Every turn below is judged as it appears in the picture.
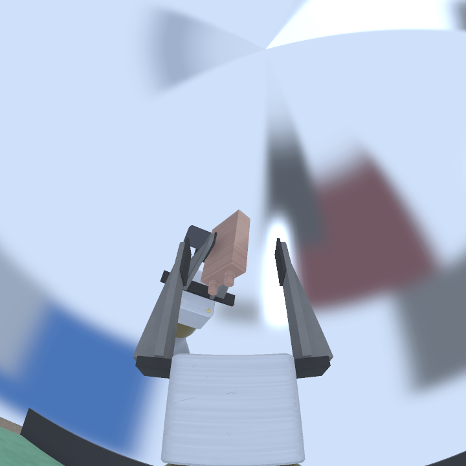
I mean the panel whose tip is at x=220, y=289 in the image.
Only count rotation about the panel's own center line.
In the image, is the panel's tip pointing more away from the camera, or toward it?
Toward
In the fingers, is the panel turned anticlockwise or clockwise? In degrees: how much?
19 deg clockwise
